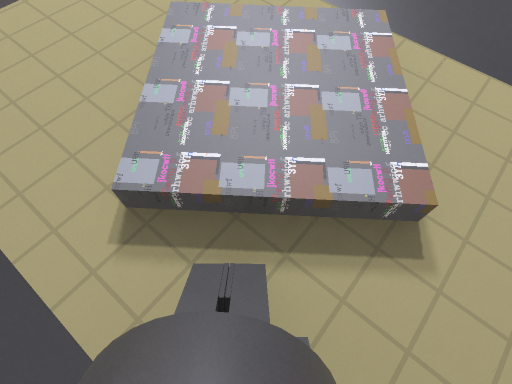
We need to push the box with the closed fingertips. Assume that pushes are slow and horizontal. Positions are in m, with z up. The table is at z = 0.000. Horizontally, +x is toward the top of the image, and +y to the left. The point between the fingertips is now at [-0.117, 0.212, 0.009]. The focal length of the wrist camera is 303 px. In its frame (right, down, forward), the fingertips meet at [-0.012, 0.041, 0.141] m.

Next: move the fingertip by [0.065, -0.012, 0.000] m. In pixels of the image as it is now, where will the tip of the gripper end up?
[255, 164]

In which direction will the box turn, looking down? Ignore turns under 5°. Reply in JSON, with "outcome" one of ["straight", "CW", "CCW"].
{"outcome": "straight"}
